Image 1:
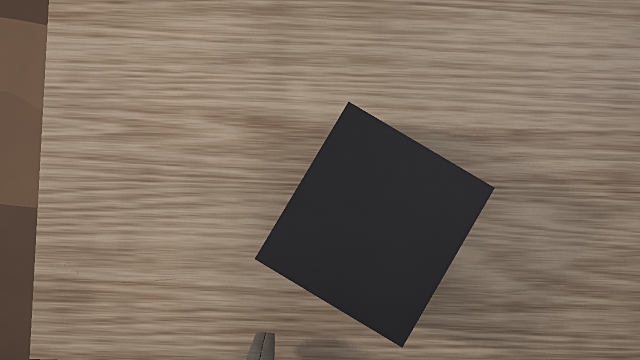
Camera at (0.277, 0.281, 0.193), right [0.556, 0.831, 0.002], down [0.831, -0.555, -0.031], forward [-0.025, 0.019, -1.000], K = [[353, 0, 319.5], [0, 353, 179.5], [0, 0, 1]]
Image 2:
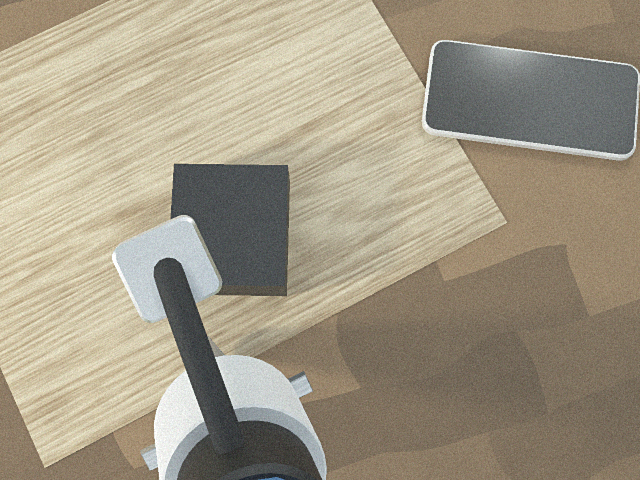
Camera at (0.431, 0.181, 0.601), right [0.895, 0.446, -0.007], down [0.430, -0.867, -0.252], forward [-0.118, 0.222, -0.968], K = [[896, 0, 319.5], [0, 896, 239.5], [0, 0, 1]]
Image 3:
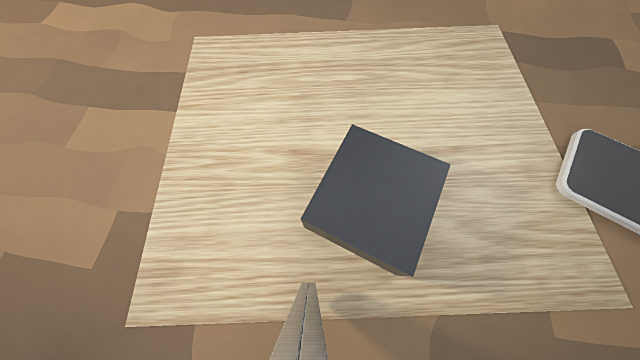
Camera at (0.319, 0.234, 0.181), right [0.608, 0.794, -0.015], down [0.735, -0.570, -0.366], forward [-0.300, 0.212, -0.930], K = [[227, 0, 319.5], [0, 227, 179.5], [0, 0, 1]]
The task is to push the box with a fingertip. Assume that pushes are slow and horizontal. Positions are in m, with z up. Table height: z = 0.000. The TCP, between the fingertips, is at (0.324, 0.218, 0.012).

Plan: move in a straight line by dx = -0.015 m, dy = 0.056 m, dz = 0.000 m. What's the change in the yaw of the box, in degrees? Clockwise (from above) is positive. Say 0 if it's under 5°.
0
